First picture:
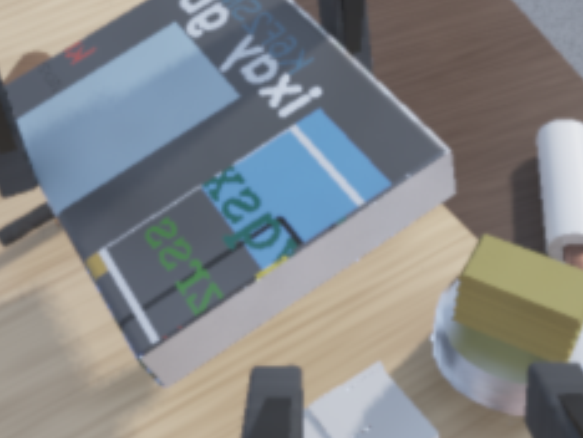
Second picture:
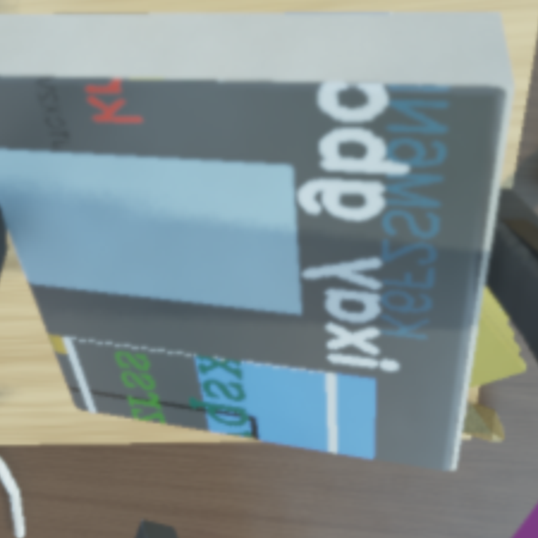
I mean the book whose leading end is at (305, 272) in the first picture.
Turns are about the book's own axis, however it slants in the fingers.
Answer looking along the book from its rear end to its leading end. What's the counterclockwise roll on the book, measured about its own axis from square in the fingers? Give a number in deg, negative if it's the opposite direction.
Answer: -14
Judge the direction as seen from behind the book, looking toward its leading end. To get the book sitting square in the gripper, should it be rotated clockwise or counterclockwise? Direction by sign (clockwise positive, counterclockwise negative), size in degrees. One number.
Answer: -14
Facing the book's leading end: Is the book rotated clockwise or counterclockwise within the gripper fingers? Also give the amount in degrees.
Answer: 14° counterclockwise
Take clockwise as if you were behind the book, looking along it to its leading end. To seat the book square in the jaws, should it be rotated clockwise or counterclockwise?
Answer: counterclockwise
